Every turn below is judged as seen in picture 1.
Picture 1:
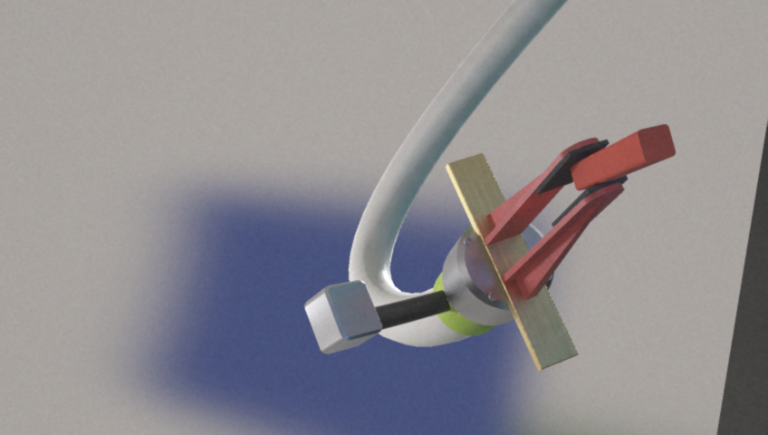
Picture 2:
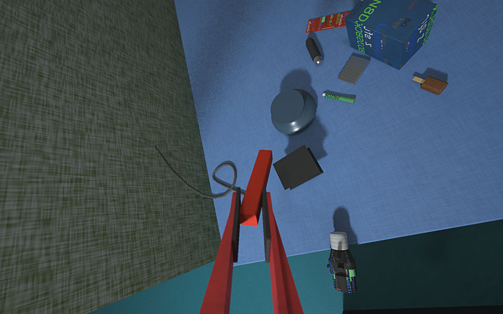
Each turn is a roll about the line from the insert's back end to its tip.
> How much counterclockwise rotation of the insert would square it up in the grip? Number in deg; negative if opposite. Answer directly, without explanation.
8
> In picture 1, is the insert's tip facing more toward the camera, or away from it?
Toward
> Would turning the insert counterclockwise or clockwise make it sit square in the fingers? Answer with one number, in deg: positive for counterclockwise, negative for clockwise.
8
